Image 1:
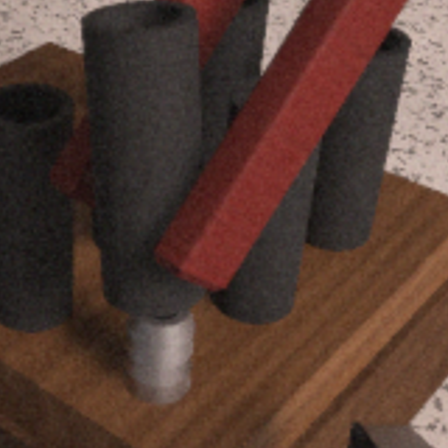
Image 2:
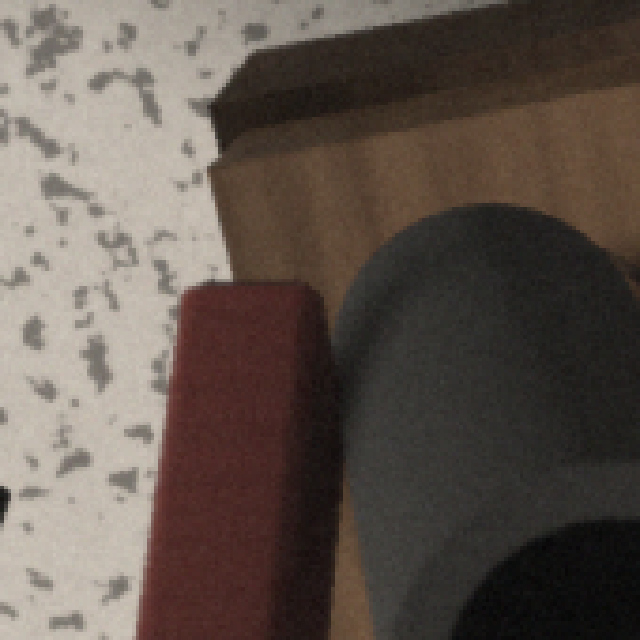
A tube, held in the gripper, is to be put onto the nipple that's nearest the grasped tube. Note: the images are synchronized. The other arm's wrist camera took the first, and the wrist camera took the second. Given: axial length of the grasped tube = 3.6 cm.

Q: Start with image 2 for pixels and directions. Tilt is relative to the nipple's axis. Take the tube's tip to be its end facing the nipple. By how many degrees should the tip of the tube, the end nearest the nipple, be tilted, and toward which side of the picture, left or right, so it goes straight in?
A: 10° to the right

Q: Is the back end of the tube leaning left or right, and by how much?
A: Right, 10°

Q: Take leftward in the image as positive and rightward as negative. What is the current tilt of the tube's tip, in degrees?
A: 10°

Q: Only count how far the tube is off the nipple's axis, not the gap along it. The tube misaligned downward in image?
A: No

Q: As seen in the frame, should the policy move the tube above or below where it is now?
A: Below

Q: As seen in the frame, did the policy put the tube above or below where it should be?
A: Above

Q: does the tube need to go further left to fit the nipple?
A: no
